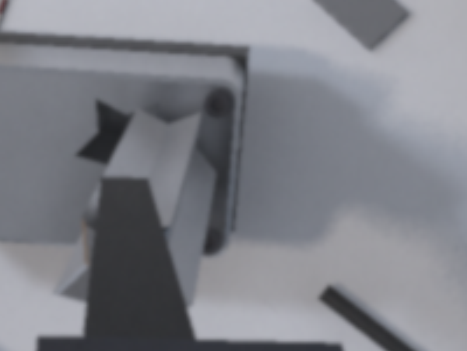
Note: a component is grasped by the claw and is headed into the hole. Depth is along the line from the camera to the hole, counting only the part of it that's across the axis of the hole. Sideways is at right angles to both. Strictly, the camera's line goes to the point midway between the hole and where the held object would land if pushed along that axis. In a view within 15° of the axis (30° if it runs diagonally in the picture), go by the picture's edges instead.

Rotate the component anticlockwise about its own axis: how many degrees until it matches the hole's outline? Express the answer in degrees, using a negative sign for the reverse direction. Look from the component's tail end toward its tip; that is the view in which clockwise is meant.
0
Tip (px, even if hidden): [166, 152]
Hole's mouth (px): [125, 143]
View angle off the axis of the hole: 16 deg
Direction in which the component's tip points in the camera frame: [0.15, -0.33, 0.93]
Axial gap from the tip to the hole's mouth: 4 mm
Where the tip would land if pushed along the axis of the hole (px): [168, 147]
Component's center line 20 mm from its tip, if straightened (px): [159, 174]
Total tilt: 0 deg
